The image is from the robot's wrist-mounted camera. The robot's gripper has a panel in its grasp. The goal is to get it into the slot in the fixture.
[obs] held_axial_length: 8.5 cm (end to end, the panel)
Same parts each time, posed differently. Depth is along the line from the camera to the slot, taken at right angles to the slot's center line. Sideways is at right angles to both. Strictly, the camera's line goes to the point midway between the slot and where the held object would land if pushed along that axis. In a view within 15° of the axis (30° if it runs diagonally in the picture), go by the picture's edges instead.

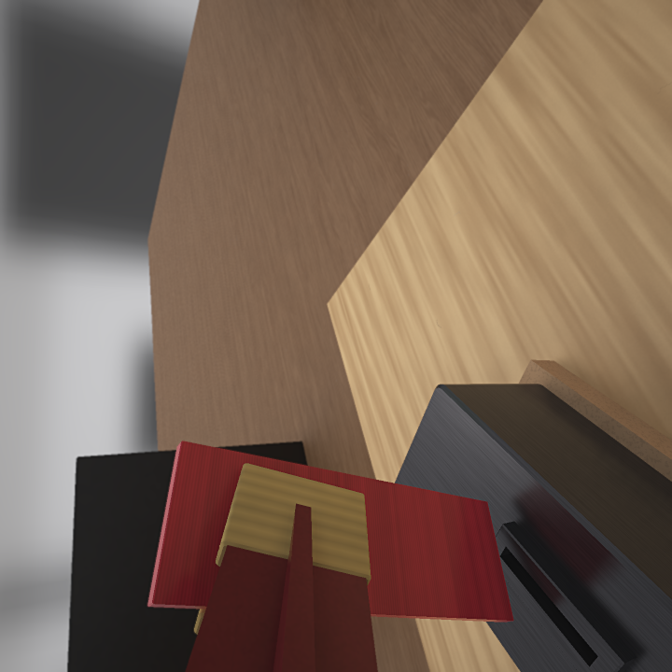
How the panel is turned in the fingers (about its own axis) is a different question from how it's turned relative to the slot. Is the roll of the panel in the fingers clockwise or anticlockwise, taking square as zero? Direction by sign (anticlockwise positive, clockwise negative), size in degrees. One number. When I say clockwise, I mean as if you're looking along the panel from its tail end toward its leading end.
-28
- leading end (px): (495, 558)
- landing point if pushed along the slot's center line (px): (507, 555)
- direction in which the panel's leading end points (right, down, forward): [0.85, 0.30, 0.43]

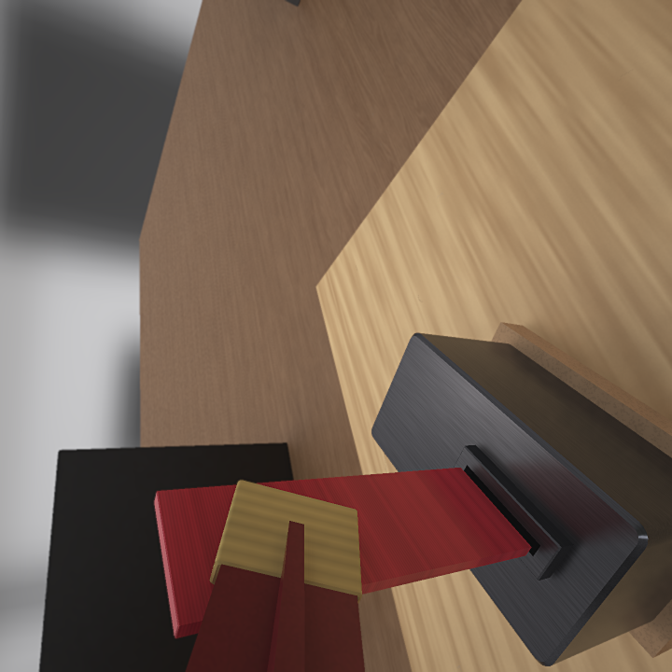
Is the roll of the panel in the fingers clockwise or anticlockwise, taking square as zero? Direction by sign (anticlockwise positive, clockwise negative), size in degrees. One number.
0
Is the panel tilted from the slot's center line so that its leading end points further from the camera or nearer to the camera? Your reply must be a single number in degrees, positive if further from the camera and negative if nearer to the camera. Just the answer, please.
0
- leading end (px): (491, 507)
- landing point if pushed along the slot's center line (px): (497, 506)
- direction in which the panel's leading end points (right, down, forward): [0.85, 0.09, 0.51]

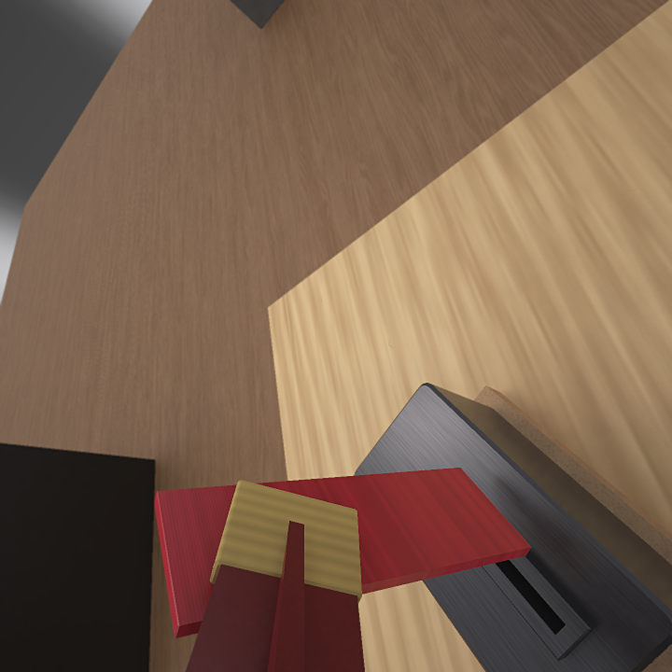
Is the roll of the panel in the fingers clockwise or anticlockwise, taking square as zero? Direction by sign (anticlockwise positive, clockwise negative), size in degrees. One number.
0
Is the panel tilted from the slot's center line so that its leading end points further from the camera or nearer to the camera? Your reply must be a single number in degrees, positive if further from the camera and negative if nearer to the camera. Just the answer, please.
-17
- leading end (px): (491, 507)
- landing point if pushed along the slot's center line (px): (505, 508)
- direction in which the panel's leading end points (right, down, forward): [0.85, 0.09, 0.51]

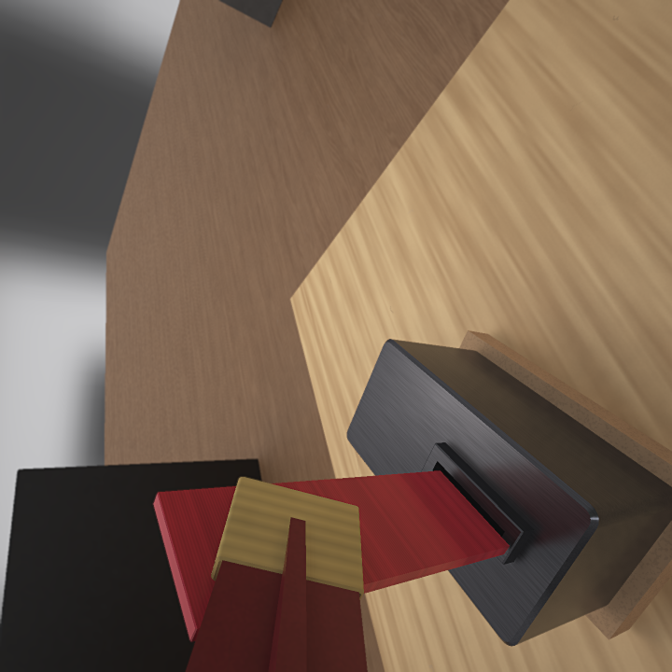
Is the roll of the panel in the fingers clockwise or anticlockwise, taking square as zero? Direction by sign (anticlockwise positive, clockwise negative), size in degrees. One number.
0
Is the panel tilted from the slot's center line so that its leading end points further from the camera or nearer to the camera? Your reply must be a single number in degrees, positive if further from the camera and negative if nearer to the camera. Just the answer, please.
+4
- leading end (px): (470, 509)
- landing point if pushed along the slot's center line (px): (475, 508)
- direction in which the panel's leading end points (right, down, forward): [0.78, 0.13, 0.61]

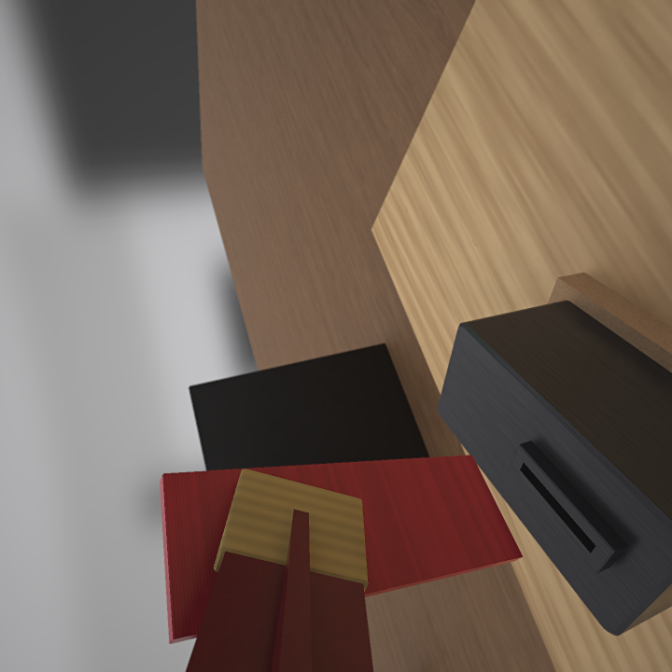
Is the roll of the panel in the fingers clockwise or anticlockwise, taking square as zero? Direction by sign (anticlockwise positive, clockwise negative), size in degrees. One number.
-20
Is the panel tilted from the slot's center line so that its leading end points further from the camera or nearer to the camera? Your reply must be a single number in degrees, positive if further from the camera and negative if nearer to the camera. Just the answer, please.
+18
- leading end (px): (492, 504)
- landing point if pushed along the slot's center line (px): (556, 480)
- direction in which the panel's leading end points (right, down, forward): [0.85, 0.09, 0.51]

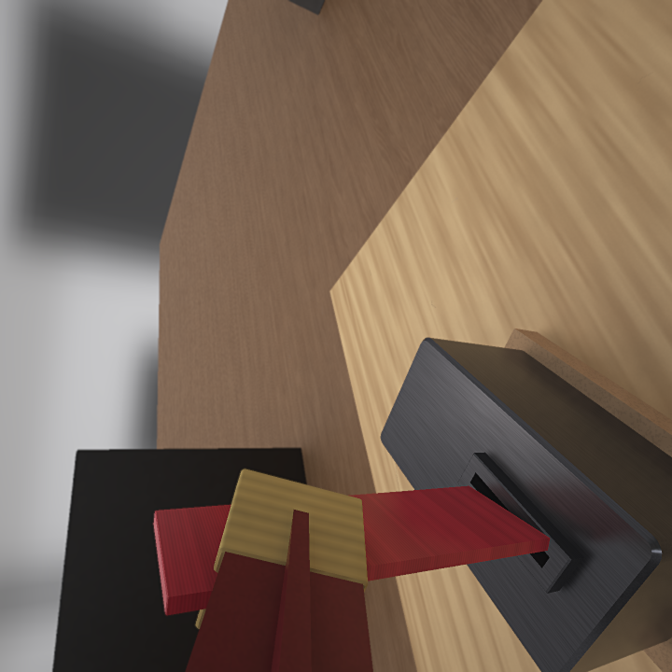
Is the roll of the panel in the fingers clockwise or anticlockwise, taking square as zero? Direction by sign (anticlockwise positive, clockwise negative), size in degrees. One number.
+20
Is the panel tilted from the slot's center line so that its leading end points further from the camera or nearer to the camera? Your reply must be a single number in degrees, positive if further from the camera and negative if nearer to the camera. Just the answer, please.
-4
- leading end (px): (505, 514)
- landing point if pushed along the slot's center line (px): (512, 514)
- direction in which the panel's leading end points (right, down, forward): [0.90, 0.08, 0.43]
